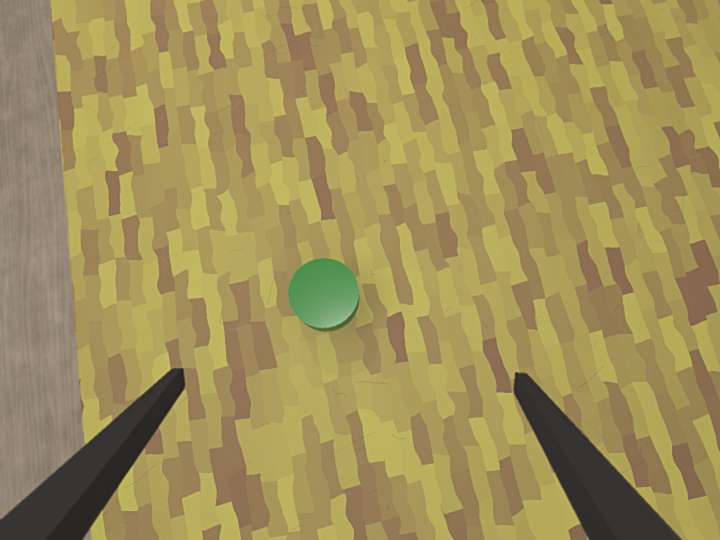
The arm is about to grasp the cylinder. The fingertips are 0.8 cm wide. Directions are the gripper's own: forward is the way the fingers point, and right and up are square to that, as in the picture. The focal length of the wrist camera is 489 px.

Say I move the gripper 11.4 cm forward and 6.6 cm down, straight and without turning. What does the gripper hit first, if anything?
Nothing

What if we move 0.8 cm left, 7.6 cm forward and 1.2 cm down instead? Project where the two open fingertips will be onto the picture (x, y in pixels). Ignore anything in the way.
(226, 322) and (450, 324)

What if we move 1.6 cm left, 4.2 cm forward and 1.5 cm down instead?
(186, 359) and (444, 362)

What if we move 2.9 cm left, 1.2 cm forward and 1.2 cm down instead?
(122, 388) and (421, 392)
